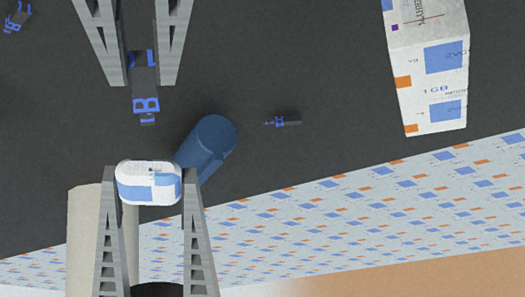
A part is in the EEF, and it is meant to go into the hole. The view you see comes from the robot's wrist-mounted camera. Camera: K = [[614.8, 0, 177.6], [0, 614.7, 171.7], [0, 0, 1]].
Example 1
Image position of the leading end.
(147,123)
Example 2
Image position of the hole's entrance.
(155,169)
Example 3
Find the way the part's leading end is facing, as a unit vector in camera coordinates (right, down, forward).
[0.01, 0.52, 0.85]
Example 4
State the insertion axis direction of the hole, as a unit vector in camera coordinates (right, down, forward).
[0.01, 0.51, 0.86]
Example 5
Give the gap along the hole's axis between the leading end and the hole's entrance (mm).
20.3 mm
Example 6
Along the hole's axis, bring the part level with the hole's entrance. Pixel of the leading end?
(151,158)
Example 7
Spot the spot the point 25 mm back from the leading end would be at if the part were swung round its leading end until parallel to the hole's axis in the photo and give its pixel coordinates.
(142,70)
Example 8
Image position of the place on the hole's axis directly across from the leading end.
(152,135)
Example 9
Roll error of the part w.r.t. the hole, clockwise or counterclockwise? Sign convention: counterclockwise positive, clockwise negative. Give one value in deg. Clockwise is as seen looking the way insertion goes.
+7.4
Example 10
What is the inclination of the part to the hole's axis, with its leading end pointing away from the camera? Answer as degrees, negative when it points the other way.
-0.8
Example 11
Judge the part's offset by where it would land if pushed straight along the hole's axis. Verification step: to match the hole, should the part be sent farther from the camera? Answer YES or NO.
NO
